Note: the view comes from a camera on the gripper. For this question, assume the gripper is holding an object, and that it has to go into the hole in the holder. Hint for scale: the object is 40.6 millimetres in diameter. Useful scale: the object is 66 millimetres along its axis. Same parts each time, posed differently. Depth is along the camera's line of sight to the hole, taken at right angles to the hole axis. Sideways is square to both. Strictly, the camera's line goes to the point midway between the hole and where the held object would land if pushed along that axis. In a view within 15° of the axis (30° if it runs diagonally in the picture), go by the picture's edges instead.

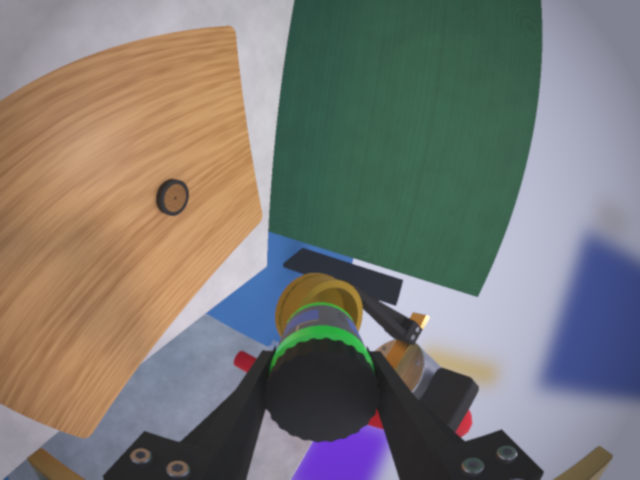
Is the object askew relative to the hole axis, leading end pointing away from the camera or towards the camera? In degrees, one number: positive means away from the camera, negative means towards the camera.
30

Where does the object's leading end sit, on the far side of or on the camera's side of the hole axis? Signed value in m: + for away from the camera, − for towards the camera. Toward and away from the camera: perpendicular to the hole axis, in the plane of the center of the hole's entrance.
-0.0147

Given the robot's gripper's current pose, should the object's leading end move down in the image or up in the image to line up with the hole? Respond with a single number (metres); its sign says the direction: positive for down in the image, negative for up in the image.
-0.0108

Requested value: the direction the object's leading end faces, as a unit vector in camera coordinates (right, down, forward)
[-0.01, 0.00, 1.00]

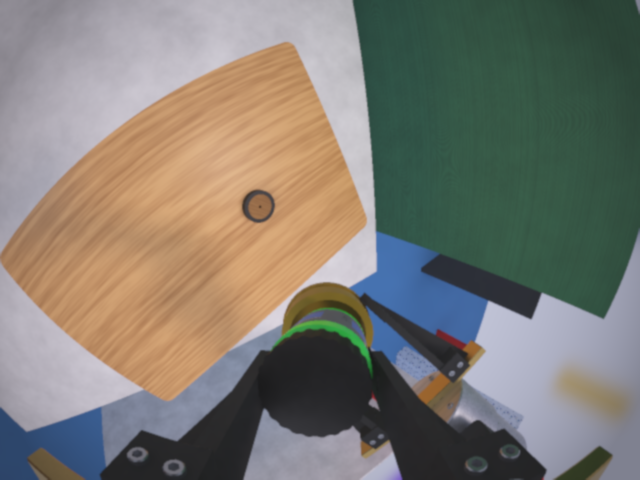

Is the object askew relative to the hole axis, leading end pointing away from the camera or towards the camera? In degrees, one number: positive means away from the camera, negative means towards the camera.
10

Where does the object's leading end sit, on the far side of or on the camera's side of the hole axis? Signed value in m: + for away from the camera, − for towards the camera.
0.0004

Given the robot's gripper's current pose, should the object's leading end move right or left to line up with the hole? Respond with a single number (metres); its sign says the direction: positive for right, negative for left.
-0.0004

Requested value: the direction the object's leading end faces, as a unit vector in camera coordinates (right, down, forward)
[0.11, 0.12, 0.99]

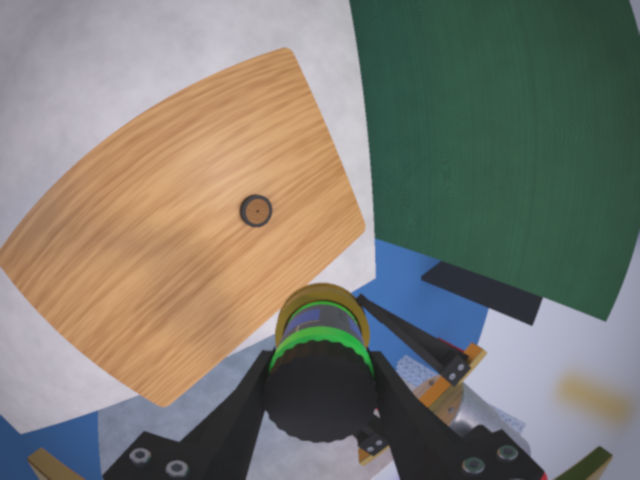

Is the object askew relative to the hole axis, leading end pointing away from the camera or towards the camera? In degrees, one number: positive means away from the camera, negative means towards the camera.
-1

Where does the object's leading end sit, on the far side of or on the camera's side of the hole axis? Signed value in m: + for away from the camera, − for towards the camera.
-0.0025

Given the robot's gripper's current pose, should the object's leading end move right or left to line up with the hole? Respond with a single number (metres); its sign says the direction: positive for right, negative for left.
-0.0002

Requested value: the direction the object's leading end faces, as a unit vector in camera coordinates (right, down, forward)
[0.02, -0.02, 1.00]

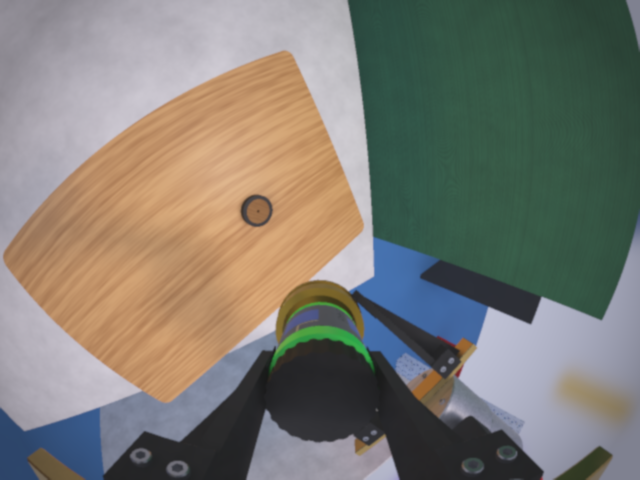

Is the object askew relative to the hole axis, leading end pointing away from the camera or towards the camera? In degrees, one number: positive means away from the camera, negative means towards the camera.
0

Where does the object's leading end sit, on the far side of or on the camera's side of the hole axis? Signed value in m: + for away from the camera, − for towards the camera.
-0.0019

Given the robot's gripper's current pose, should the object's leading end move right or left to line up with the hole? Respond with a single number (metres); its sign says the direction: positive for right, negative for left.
-0.0003

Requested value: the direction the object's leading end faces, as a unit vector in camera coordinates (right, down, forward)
[-0.01, -0.01, 1.00]
